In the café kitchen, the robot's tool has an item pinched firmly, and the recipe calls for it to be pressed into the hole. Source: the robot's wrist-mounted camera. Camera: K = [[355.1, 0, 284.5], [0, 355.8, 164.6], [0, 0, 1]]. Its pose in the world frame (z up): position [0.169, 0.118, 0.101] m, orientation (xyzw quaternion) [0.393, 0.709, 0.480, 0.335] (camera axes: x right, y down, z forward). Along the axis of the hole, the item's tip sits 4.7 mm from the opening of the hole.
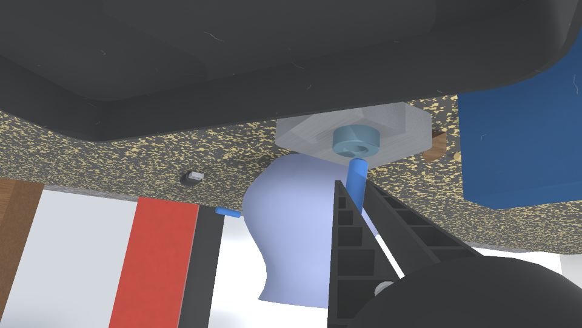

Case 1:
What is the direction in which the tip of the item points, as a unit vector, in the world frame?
[-0.02, 0.11, -0.99]

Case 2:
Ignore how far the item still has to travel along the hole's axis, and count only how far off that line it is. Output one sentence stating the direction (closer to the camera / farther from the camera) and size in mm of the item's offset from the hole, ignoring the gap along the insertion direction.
The item is 3.9 mm farther from the camera.

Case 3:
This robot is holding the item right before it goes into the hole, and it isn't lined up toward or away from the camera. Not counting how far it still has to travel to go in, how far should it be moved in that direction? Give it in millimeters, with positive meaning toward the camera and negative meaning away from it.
+3.9 mm

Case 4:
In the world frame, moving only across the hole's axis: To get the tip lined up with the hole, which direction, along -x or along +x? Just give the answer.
-x

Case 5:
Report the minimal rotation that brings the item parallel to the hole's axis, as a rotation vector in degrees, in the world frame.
[-6, -1, 0]

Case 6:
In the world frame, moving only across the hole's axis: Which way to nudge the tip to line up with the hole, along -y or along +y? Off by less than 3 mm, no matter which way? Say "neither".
-y

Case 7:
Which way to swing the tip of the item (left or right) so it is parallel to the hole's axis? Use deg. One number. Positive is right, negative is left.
-6

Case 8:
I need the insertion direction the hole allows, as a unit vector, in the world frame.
[0.00, 0.00, -1.00]
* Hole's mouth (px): (355,150)
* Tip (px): (359,160)
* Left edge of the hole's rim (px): (345,149)
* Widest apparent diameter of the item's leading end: 14 px
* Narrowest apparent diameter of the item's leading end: 5 px
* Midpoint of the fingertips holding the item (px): (351,193)
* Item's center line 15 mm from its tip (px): (355,186)
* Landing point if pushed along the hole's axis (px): (359,152)
